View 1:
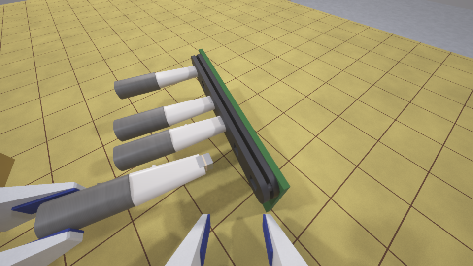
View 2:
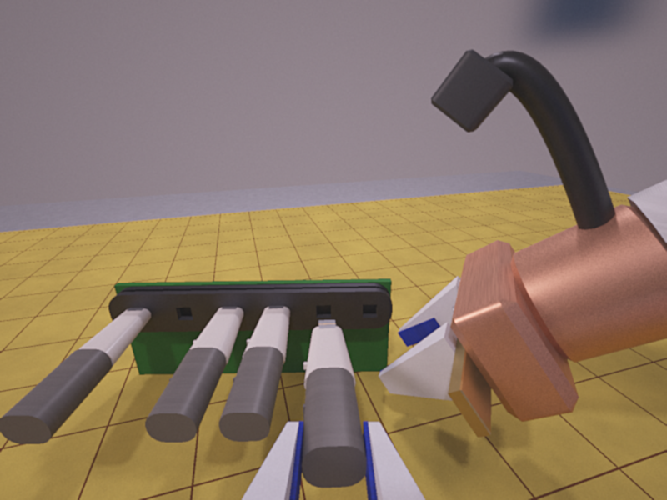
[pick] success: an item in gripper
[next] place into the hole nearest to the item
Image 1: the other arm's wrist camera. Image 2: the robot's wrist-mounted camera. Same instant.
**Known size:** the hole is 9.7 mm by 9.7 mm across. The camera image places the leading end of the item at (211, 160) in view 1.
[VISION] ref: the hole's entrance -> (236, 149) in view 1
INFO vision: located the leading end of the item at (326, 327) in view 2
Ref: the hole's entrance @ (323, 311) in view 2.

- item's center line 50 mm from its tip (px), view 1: (138, 187)
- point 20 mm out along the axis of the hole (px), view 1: (212, 158)
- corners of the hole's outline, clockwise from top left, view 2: (315, 305), (330, 305), (331, 317), (316, 318)
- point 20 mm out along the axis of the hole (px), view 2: (322, 329)
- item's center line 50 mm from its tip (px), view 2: (329, 379)
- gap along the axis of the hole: 22.0 mm
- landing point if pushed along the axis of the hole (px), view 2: (327, 307)
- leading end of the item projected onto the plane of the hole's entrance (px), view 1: (237, 150)
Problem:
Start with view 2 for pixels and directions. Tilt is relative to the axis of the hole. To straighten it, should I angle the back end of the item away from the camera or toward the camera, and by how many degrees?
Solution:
Away from the camera, 7 degrees
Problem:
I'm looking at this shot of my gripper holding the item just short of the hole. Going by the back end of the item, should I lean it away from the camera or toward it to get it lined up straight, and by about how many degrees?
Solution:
Away from the camera, 7°
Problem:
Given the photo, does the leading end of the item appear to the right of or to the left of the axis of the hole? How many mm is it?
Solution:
right, 2.5 mm
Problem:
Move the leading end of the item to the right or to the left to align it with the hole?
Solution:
left
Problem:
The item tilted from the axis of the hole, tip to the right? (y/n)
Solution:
no
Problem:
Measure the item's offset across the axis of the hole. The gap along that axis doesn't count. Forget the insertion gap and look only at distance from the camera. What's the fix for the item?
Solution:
Move it away from the camera.
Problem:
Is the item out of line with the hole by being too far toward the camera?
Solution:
Yes
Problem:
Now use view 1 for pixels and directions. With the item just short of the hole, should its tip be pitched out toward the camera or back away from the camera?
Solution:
Out toward the camera
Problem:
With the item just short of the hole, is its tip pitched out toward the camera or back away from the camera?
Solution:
Back away from the camera
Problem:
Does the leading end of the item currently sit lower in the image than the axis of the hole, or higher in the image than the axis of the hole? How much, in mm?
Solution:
lower, 0.9 mm
